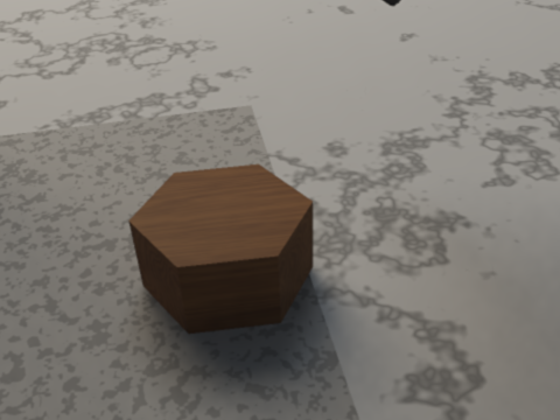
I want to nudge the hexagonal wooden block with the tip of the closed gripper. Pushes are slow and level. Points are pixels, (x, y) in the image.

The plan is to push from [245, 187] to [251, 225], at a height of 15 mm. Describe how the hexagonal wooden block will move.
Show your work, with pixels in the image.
In the image, it goes mostly down.
The center of mass is at [225, 244]. Projected to the push's height, it's at [226, 254].
The push's line passes right of the center of mass.
Pushing down, right of the center of mass, turns it clockwise.
Answer: It slides, and turns clockwise by about 20° (seen from above).
